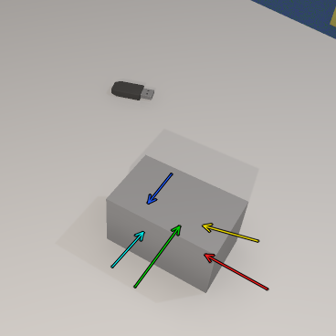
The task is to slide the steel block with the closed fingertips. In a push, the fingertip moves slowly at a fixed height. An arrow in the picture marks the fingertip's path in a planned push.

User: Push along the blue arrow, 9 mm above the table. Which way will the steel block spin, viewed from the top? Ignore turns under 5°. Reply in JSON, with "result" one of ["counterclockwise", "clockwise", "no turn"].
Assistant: {"result": "counterclockwise"}
